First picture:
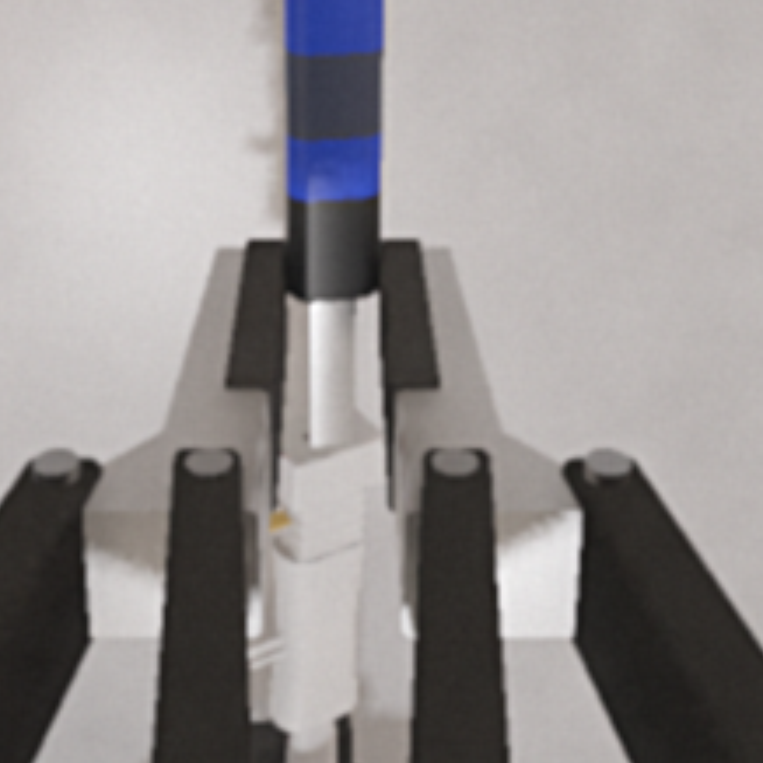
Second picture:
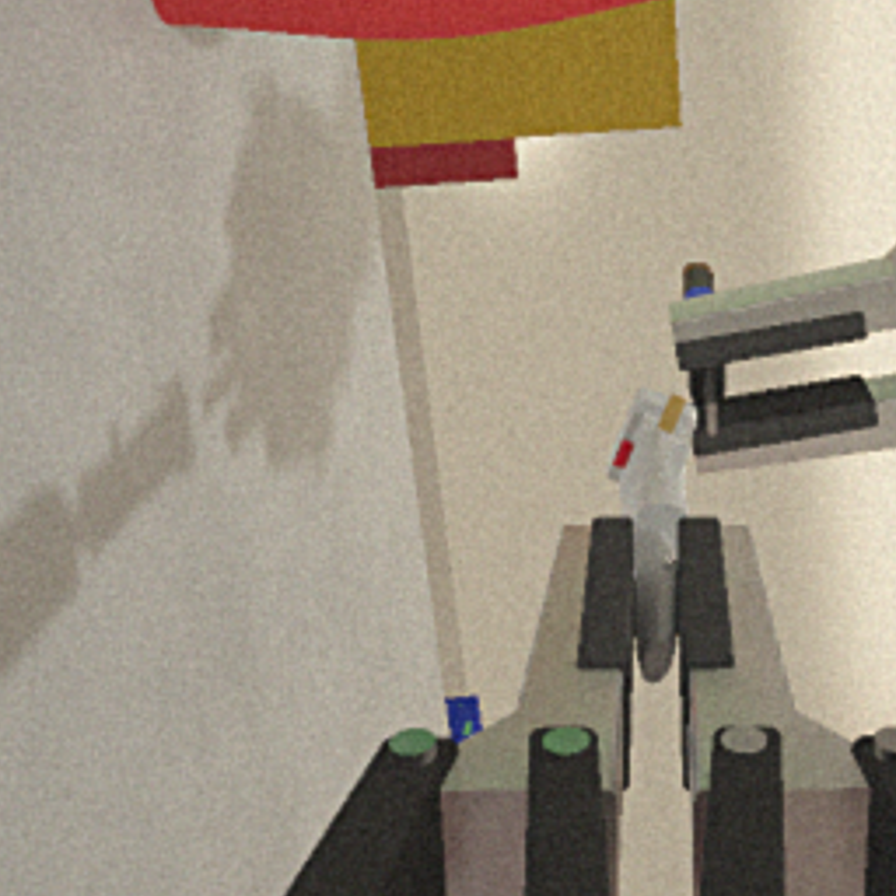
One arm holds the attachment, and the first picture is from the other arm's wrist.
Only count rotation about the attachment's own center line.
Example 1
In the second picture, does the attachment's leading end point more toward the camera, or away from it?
away
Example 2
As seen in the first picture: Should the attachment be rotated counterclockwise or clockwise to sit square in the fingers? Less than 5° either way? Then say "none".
clockwise
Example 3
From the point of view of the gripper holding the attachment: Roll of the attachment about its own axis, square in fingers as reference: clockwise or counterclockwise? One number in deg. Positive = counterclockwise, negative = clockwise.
-22
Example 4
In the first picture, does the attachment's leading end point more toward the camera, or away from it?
toward
